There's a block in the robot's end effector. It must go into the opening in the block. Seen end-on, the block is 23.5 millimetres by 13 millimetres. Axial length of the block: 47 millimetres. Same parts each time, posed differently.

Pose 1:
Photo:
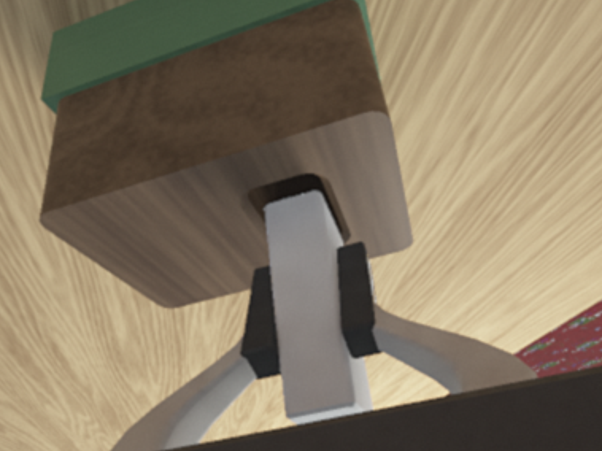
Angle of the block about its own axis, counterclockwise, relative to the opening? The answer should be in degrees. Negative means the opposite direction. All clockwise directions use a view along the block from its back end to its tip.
0
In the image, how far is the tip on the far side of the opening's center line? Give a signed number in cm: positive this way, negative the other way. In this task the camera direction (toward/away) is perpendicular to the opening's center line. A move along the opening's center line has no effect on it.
0.06
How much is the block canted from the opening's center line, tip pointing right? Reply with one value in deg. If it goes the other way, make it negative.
0
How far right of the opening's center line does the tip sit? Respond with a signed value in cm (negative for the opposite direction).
0.15
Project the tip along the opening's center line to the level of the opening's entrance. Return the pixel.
(305, 221)

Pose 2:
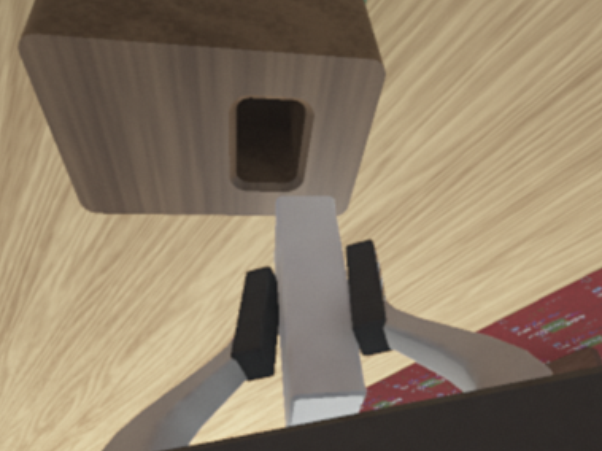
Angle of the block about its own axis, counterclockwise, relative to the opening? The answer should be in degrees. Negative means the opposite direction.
2
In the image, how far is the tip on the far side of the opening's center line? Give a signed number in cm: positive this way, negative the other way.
0.43
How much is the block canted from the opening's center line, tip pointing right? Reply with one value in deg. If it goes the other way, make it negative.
0
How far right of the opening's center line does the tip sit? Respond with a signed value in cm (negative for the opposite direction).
0.61
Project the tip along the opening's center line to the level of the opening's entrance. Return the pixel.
(293, 159)

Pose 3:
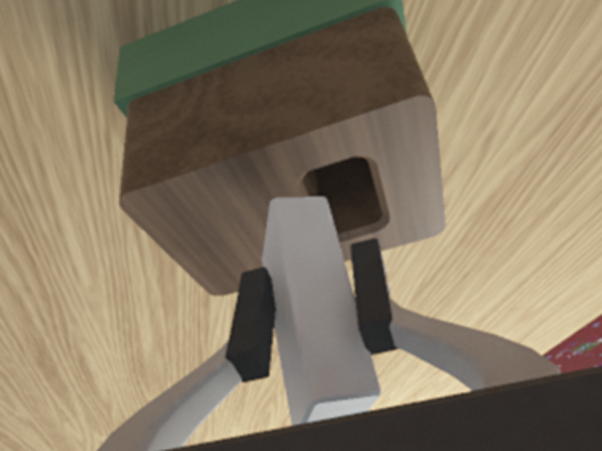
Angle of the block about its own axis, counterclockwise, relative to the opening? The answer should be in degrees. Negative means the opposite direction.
-27
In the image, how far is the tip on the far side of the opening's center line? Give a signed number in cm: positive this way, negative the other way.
-0.68
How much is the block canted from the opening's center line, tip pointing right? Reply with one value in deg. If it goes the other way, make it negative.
-3
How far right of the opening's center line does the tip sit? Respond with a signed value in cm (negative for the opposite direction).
-1.45
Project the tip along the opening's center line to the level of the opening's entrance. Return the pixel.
(287, 197)

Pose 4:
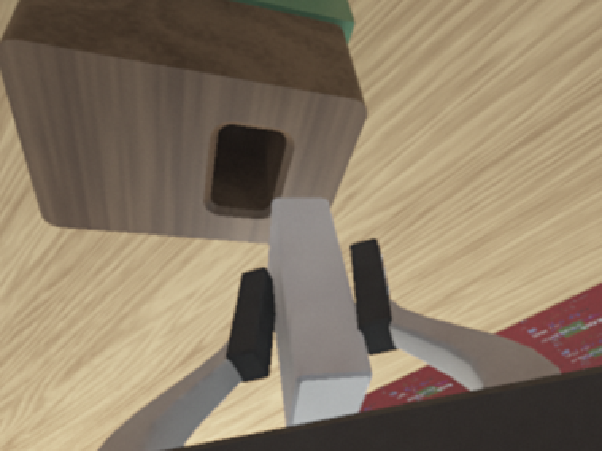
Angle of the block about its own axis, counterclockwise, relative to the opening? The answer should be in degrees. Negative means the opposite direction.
7
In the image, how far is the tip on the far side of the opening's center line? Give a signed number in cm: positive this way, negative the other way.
0.29
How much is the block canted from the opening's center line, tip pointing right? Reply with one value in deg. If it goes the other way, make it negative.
-1
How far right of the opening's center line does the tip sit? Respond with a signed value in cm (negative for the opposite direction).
1.08
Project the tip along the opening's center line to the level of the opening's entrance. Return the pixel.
(289, 181)

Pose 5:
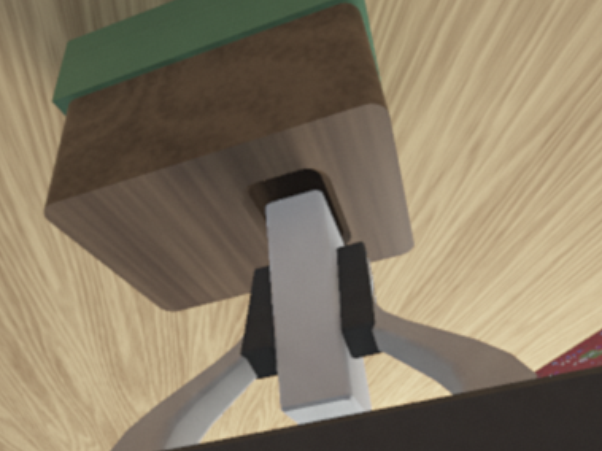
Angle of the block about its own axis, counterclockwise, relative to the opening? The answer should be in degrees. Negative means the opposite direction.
0
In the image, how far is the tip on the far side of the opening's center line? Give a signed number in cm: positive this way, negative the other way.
0.09
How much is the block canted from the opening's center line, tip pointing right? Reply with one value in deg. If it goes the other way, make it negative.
0
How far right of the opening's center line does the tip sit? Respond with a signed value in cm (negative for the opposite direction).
0.15
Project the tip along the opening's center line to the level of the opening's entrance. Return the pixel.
(306, 221)

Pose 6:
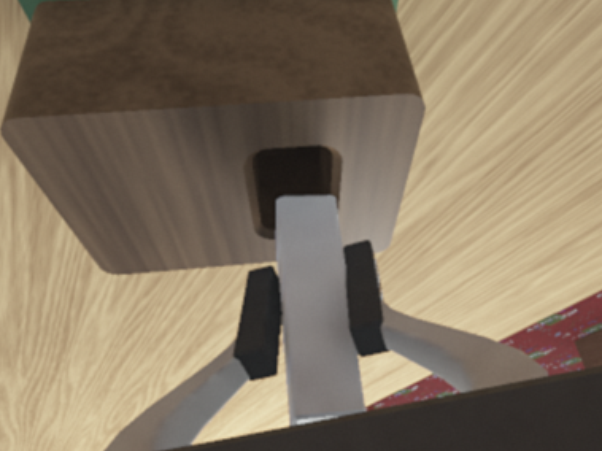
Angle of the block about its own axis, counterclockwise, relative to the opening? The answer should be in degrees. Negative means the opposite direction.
-4
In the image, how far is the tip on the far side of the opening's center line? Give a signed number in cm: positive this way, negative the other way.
0.71
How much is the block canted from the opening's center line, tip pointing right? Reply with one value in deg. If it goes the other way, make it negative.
1
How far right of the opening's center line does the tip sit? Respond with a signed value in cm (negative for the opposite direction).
0.13
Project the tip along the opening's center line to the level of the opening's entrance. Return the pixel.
(302, 217)

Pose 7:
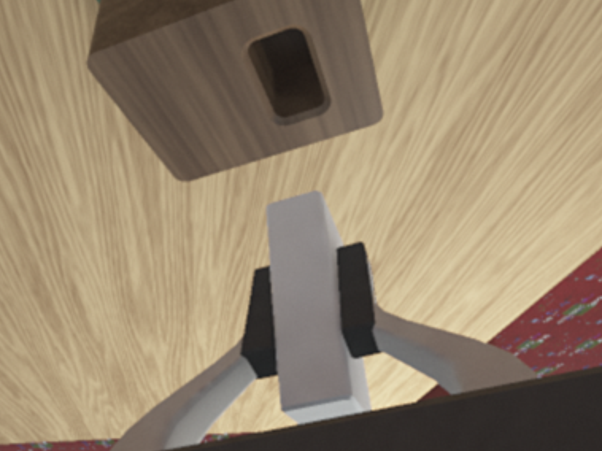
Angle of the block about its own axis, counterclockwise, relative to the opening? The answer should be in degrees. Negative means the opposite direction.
0
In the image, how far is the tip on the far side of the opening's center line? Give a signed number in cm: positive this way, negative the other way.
0.00
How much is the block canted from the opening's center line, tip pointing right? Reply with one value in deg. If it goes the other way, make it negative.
0
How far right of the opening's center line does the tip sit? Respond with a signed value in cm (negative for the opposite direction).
0.00
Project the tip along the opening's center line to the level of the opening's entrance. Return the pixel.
(288, 80)

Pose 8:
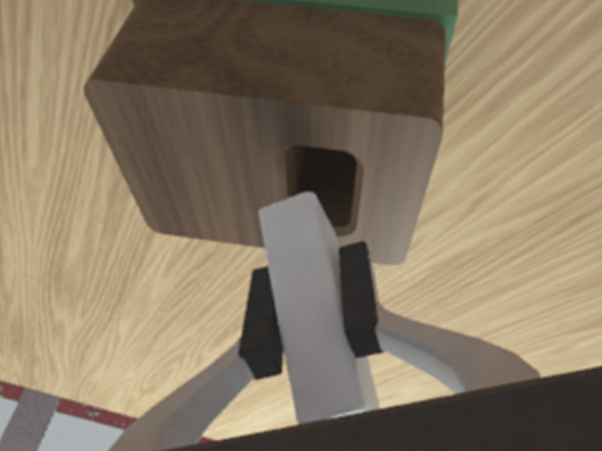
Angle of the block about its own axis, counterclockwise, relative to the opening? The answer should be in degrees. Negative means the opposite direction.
17
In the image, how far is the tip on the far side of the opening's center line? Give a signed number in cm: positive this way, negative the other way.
-0.01
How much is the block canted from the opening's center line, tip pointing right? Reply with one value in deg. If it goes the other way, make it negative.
-21
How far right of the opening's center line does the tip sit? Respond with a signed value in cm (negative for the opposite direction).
-0.29
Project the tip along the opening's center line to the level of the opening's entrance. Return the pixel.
(307, 192)
